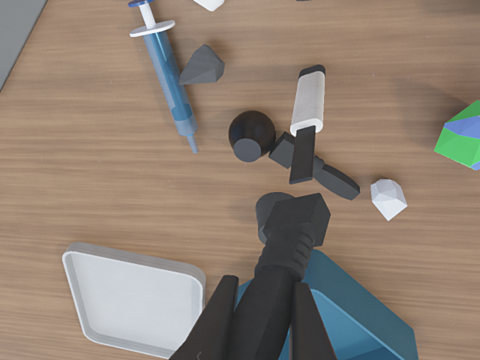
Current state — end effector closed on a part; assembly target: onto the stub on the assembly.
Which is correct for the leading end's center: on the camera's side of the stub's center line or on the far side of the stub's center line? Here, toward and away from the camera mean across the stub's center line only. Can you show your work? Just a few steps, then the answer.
Leading end at [302, 207], stub at [300, 181]
Gap along the axis ≈ 13.3 mm
Pushed straight on, it lands at [304, 185]
Its miss has a component of 3.5 px away from the camera
Scale that way ≈ 2.1 px/mm
Offset = 3.5 / 2.1 = 1.7 mm
=> far side
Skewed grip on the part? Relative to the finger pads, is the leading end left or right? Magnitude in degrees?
right, 14 degrees
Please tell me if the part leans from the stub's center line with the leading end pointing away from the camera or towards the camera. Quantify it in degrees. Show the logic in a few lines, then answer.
If it were straight, the part would be seen about 41° from end-on
It's seen about 42° from end-on
Its rear end leans 42 - 41 = 1° away from the camera, so its leading end points towards the camera
=> towards, 1 degree
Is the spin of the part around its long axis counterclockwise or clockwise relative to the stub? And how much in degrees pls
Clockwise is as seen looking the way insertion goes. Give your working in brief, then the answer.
Across its leading end, its midline runs from [280, 212] to [326, 203]
Matched to the stub, that would run from [279, 210] to [327, 205]
So it's rolled about 6° counterclockwise
=> counterclockwise, 6 degrees
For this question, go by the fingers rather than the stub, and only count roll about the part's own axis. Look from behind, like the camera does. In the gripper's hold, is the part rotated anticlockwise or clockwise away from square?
It's rotated anticlockwise by 30 degrees.
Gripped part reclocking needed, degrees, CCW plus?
-30°
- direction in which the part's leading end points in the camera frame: [0.34, -0.57, 0.74]
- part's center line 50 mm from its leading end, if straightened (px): [290, 333]
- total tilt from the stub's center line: 10 degrees
